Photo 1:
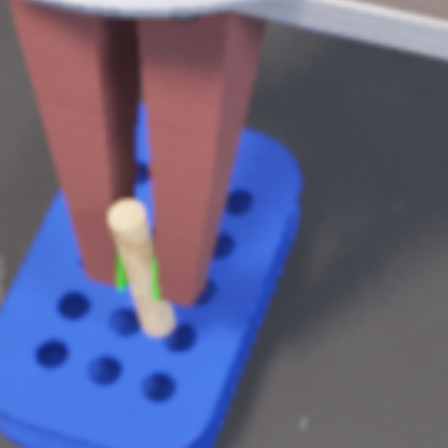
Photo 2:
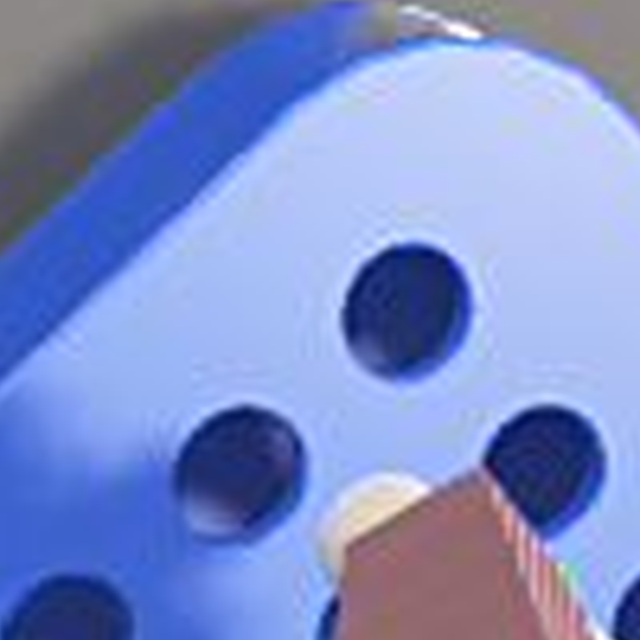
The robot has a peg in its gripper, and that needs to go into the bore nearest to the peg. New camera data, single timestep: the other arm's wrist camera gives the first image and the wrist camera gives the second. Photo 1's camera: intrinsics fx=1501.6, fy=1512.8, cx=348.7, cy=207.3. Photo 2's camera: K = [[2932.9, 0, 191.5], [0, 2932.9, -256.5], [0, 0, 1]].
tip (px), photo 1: [158, 322]
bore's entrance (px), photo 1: [179, 337]
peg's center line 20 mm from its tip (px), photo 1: [141, 266]
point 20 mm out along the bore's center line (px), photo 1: [175, 287]
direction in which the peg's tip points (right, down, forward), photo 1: [0.05, 0.58, 0.81]
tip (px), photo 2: [380, 539]
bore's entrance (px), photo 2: [241, 477]
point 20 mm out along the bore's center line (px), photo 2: [401, 613]
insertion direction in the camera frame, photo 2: [-0.32, -0.04, 0.95]
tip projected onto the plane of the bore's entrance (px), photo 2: [314, 487]
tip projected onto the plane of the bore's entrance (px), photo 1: [161, 342]
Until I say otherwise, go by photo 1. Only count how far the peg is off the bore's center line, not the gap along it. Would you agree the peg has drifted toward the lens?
Yes
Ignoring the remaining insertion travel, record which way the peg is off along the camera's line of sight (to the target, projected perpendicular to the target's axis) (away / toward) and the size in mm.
Toward, 0.8 mm
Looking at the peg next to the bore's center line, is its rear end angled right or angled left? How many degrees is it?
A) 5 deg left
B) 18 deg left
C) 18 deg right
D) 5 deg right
A
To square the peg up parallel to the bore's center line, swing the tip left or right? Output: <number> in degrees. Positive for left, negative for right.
5
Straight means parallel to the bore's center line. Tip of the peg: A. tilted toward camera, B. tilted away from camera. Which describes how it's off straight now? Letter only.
A
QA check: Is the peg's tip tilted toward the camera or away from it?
The tip is tilted 4° toward the camera.
